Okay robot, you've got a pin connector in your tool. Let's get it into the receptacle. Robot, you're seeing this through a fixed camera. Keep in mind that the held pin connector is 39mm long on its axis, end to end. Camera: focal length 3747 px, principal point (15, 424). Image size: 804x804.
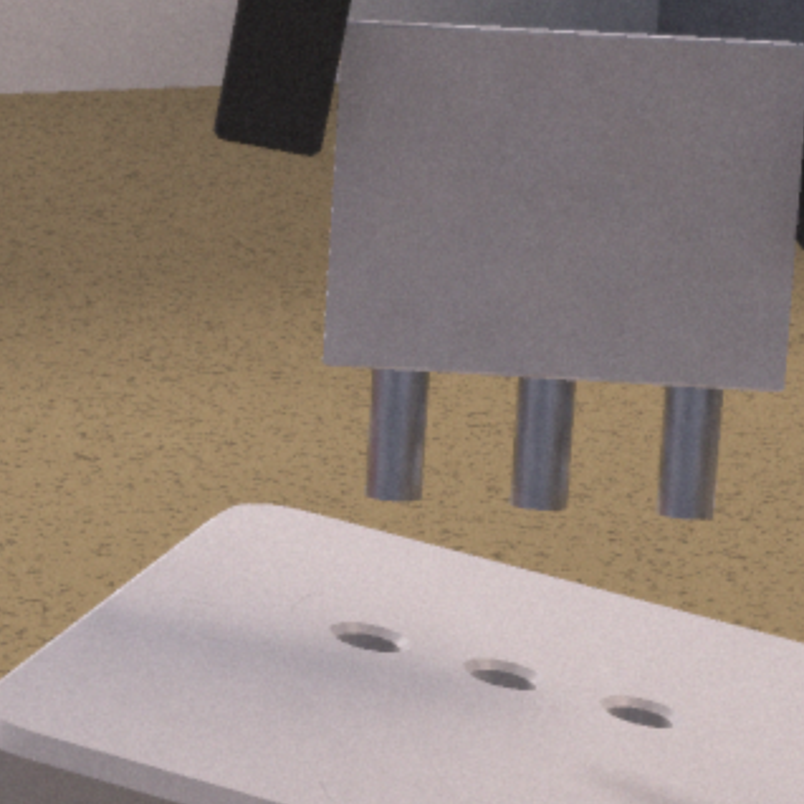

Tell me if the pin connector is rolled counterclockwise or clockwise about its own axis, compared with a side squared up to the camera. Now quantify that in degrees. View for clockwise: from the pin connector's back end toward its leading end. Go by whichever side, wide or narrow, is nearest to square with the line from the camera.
counterclockwise, 3.5°

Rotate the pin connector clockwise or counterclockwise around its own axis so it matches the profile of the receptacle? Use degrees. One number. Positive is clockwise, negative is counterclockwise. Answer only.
14.5

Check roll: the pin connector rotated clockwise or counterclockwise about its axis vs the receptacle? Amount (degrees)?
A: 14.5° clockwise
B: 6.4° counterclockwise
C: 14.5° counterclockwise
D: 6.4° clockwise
C

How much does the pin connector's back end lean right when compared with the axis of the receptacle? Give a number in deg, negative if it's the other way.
-8.1

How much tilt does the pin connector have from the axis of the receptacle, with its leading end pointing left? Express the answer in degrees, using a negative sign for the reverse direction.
-8.1

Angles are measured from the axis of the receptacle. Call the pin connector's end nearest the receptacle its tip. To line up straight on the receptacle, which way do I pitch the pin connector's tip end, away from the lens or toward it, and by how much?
Away from the lens, 7.3°

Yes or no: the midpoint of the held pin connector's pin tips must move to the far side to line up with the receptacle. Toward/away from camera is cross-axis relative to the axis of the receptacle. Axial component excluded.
yes

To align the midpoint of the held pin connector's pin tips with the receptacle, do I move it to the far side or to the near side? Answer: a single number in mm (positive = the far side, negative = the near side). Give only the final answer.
5.1

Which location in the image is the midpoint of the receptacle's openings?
(504, 674)

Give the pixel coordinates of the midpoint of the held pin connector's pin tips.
(538, 506)

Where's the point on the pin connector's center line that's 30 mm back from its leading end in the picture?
(563, 143)

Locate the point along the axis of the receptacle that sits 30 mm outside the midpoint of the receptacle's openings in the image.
(577, 338)

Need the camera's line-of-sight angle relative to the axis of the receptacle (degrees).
72.0°

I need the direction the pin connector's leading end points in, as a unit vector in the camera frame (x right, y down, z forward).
[-0.05, 0.99, 0.13]

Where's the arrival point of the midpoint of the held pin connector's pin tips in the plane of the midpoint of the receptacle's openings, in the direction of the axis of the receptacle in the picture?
(498, 691)

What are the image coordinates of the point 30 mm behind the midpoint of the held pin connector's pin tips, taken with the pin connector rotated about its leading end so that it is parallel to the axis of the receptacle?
(614, 155)
